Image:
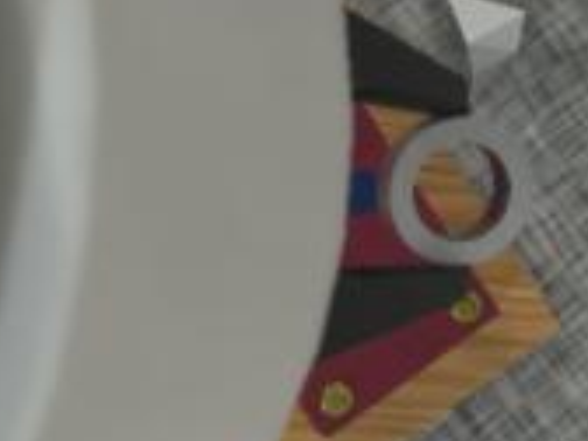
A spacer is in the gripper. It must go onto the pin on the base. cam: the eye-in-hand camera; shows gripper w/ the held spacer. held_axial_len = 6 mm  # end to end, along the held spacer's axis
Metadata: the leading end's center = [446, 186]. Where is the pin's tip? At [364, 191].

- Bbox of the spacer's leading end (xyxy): [377, 114, 515, 257]
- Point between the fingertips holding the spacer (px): [453, 189]
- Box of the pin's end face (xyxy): [342, 169, 385, 214]
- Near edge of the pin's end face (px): [343, 196]
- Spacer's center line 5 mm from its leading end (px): [458, 191]
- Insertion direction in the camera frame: [-0.15, 0.03, 0.99]
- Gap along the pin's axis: 12 mm
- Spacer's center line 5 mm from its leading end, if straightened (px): [458, 184]
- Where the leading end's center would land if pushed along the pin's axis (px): [420, 191]

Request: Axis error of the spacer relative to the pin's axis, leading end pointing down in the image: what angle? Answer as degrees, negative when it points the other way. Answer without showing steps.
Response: -11

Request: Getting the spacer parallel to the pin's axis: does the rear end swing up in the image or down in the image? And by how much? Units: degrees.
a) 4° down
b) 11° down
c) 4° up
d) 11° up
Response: d

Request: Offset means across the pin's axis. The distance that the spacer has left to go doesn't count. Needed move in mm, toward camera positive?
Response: 9 mm
